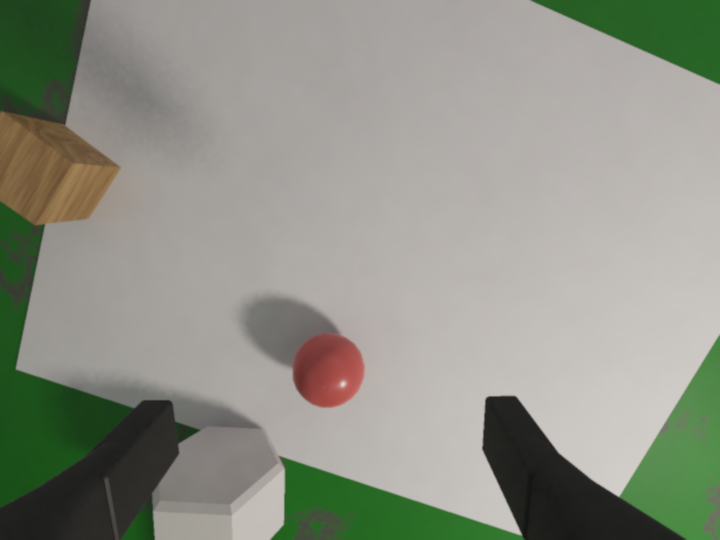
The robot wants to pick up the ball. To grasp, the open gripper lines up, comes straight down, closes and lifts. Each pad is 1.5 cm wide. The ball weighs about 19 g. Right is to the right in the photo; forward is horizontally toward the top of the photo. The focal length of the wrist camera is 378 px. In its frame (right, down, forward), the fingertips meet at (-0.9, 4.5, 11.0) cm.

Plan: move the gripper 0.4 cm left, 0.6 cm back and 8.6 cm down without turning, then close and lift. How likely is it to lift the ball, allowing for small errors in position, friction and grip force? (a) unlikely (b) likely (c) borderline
a
